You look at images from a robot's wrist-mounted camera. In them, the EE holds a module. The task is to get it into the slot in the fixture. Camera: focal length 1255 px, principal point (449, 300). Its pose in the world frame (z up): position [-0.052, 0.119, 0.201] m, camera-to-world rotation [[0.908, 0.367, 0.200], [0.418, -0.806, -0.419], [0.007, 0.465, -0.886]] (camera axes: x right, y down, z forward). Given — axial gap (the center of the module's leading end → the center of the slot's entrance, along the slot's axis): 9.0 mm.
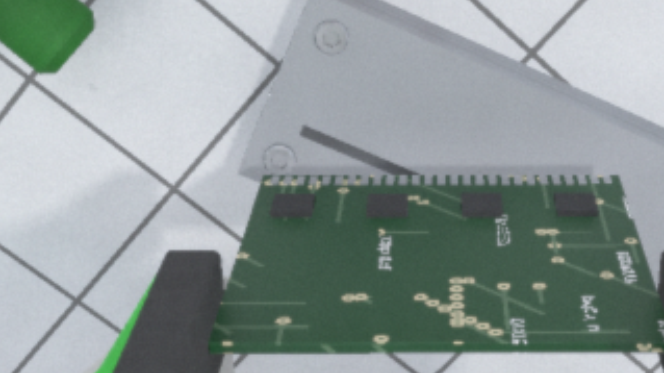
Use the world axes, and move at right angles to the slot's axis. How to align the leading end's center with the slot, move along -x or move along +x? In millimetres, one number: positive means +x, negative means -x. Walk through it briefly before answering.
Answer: Move right ≈ 2.8 mm, along [0.90, 0.43, 0.00]
Move farther from the camera ≈ 6.9 mm, along [0.43, -0.90, 0.00]
x: 2.8 × 0.9 + 6.9 × 0.43 = 5.5 mm
Answer: 5.5
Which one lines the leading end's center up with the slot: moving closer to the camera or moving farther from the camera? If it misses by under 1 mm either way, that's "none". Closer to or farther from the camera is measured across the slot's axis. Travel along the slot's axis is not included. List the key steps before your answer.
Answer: Leading end at (440, 179), slot at (458, 196)
Gap along the axis ≈ 9.0 mm
Pushed straight in, it lands at (440, 158)
Its miss has a component of 38.7 px closer to the camera
Scale that way ≈ 5.61 px/mm
Offset = 38.7 / 5.61 = 6.9 mm
Answer: Farther
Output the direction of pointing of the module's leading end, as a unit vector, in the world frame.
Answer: [0.00, 0.00, -1.00]
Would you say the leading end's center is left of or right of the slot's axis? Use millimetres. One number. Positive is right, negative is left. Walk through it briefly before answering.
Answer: Leading end at (440, 179), slot at (458, 196)
Gap along the axis ≈ 9.0 mm
Pushed straight in, it lands at (440, 158)
Its miss has a component of 17.1 px left
Scale that way ≈ 6.02 px/mm
Offset = 17.1 / 6.02 = 2.8 mm
Answer: -2.8
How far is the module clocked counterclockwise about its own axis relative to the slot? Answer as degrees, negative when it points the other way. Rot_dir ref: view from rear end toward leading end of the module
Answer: 25
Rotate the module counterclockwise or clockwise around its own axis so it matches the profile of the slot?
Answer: Clockwise
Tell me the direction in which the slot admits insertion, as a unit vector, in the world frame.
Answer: [0.00, 0.00, -1.00]
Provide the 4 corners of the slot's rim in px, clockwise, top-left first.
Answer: (306, 125), (608, 254), (602, 263), (301, 136)
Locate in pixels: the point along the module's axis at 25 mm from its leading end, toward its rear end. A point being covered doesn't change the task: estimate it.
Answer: (441, 246)
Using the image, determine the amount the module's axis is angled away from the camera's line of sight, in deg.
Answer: 22
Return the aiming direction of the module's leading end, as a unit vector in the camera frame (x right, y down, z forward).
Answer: [-0.01, -0.46, 0.89]
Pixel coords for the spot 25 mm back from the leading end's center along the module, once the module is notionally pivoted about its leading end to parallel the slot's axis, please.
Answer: (441, 246)
